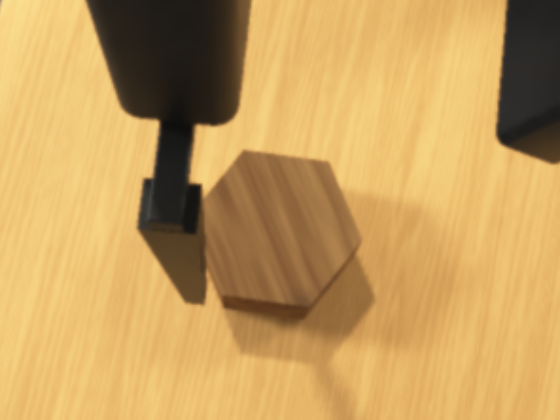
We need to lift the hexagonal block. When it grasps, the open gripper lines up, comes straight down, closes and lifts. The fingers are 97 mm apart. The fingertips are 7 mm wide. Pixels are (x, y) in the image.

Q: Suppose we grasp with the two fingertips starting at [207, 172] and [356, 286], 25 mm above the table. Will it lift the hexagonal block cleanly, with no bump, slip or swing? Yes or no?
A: Yes
